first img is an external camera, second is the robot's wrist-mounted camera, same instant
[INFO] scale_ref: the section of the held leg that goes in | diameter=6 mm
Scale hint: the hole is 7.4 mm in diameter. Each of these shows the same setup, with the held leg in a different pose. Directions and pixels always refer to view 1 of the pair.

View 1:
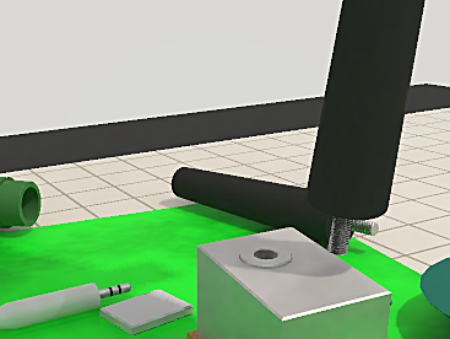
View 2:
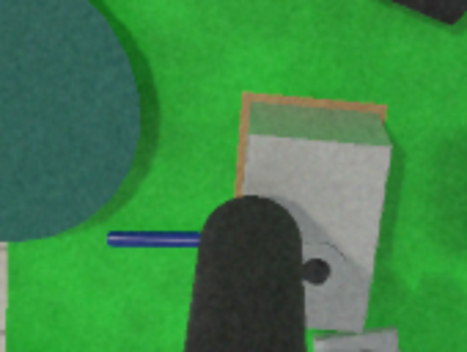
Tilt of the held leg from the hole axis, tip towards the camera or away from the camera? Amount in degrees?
Away, 7°
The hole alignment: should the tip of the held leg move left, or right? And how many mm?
Left, 21.3 mm

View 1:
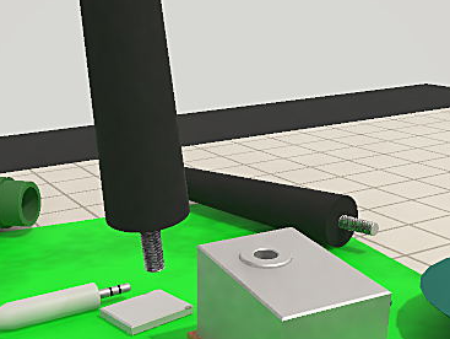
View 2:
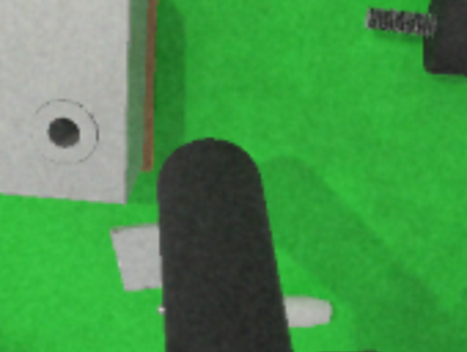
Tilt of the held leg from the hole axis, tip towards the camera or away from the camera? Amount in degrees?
Away, 3°
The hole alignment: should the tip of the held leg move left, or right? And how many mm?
Right, 32.8 mm

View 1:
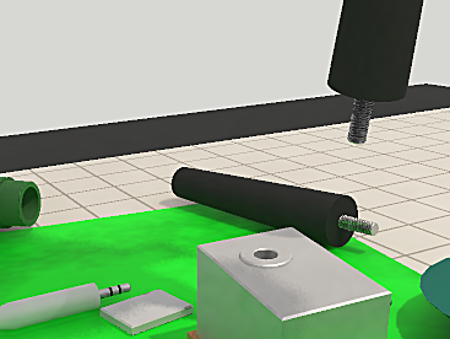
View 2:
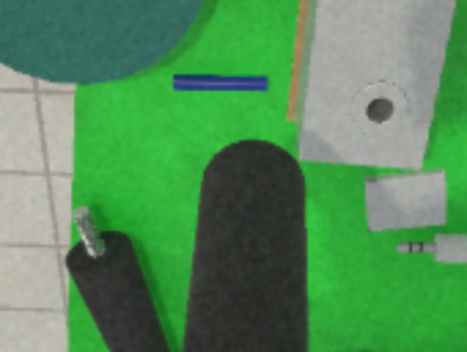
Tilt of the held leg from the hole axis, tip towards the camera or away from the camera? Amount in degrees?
Away, 7°
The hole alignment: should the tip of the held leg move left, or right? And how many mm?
Left, 25.6 mm

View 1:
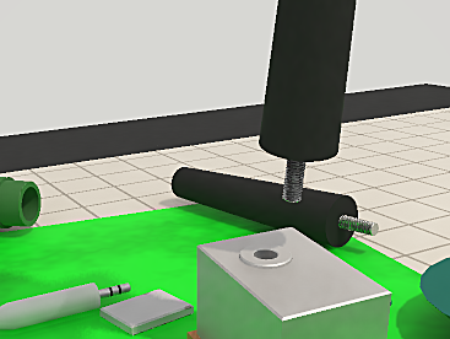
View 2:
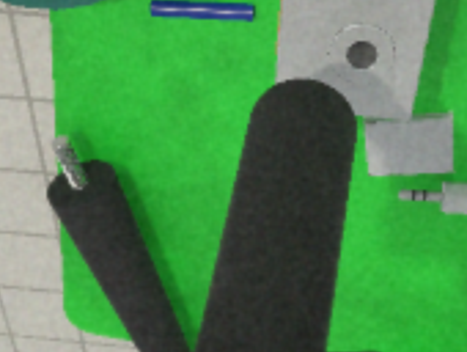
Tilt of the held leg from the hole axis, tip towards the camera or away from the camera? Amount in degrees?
Away, 5°
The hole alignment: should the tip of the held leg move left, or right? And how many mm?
Left, 7.2 mm

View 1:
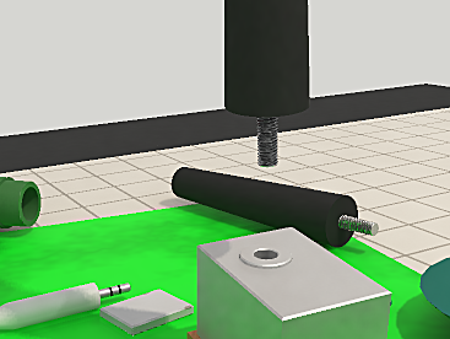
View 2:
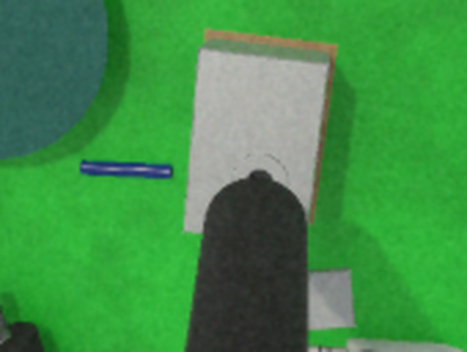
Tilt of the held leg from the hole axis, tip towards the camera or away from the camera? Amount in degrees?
Away, 2°
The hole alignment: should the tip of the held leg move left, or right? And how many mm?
Right, 0.3 mm

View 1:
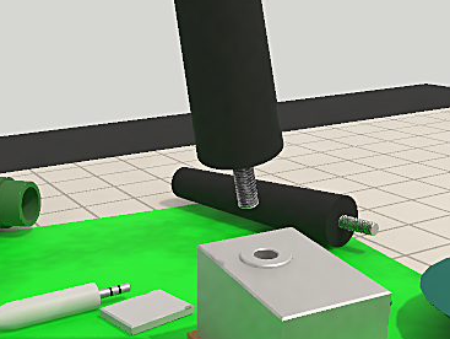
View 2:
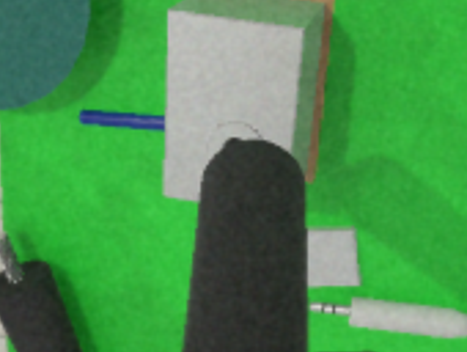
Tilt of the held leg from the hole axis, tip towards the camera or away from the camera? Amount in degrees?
Away, 10°
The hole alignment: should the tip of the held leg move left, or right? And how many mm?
Right, 5.5 mm
